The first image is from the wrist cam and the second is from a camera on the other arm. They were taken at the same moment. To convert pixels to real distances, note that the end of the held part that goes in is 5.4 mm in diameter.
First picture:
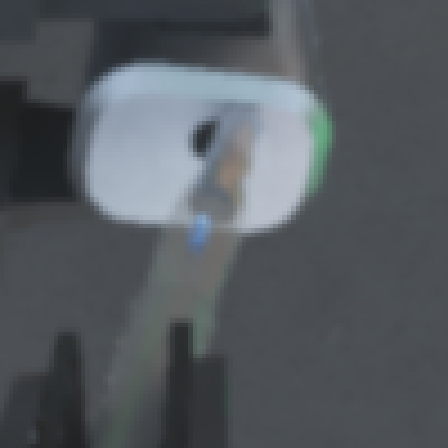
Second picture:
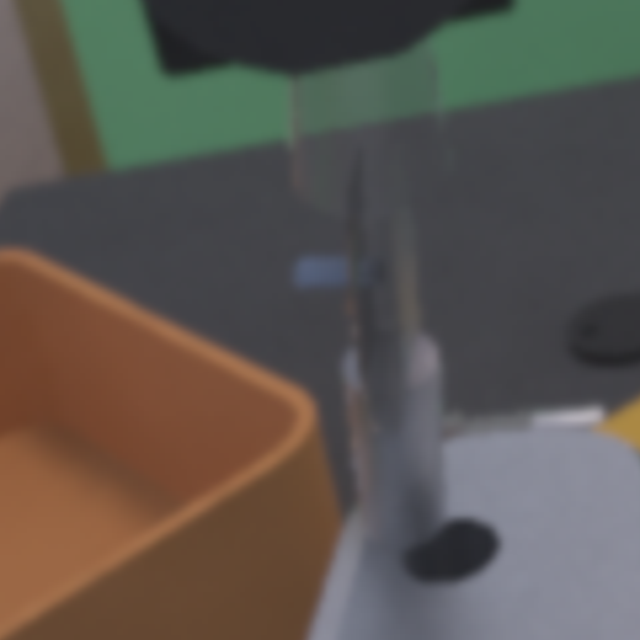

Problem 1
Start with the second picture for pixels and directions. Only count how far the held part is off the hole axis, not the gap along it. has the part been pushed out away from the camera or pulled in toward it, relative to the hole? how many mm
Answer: pushed out away from the camera, 3 mm

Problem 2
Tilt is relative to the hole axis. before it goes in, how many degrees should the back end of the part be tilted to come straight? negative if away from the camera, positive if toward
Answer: -14.6°

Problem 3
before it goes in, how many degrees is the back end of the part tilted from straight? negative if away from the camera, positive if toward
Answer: +14.6°

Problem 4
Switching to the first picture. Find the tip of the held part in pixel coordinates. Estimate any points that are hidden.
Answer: [242, 124]

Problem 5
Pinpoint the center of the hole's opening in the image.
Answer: [215, 141]

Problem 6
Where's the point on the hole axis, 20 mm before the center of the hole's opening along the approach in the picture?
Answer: [215, 261]

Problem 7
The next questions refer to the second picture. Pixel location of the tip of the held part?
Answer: [405, 515]

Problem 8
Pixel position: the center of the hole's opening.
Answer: [451, 550]

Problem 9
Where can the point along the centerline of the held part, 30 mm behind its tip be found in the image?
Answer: [371, 154]

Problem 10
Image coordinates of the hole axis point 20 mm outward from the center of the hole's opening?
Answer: [427, 273]

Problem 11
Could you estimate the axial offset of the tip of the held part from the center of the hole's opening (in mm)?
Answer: 1 mm

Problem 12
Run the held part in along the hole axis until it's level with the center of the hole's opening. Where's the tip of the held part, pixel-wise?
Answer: [406, 525]

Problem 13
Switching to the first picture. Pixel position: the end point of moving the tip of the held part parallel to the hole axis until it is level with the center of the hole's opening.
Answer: [242, 120]

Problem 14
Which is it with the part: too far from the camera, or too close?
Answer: Too close to the camera, 3 mm.

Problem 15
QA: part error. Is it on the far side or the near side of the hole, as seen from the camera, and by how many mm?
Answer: Near side, 3 mm
